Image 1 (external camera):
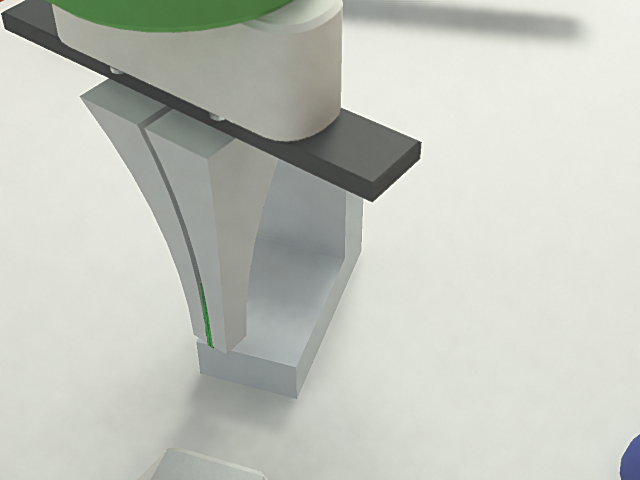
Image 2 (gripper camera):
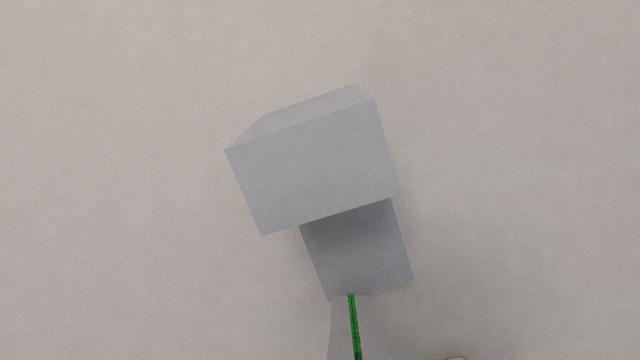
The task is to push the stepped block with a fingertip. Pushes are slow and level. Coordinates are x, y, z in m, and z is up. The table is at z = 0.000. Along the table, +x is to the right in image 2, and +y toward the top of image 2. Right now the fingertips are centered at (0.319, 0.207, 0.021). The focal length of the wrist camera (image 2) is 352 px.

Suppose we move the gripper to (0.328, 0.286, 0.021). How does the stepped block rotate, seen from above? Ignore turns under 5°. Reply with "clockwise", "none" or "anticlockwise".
anticlockwise

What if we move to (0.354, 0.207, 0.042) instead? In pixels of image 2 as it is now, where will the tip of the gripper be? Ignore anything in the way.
(460, 347)

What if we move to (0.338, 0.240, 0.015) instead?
(401, 219)
